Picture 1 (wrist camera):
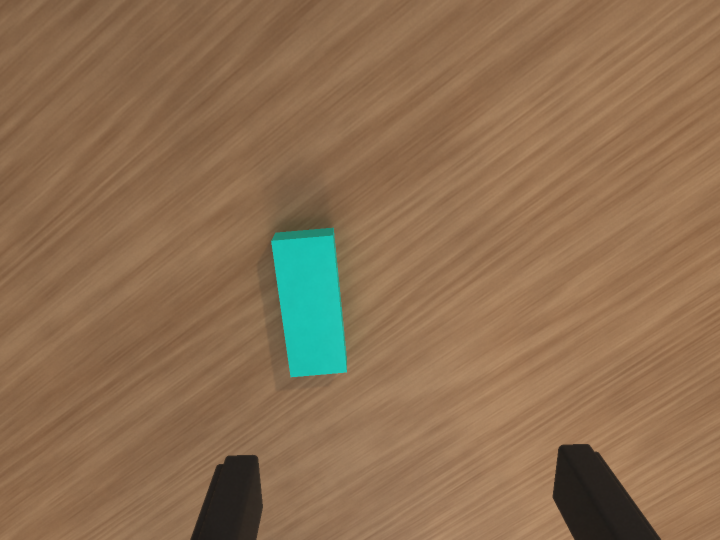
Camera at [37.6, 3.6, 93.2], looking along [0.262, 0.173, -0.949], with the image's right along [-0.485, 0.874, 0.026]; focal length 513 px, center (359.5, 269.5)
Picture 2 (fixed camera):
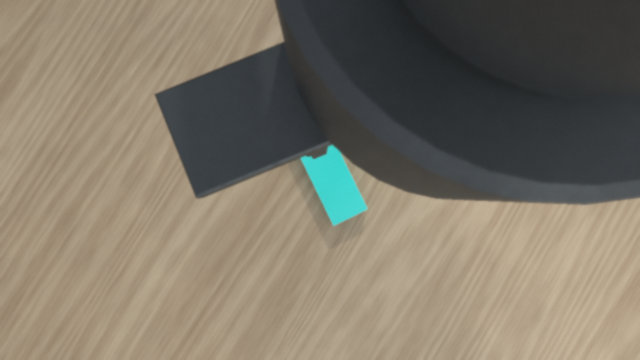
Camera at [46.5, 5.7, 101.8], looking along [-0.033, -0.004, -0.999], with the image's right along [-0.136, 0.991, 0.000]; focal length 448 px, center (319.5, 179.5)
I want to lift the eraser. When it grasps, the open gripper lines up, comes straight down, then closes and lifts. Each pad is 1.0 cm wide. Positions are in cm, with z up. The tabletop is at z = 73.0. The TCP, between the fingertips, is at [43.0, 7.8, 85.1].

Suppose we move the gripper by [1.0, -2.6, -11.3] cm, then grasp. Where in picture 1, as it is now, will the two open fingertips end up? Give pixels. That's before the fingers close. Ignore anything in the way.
[236, 273] and [377, 270]

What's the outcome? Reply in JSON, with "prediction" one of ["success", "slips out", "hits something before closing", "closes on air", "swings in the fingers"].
{"prediction": "success"}

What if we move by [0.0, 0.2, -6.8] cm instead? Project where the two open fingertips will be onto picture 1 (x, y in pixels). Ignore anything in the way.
[301, 333] and [478, 328]

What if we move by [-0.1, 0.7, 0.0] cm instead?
[294, 491] and [585, 481]

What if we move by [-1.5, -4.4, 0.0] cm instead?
[59, 315] and [394, 306]
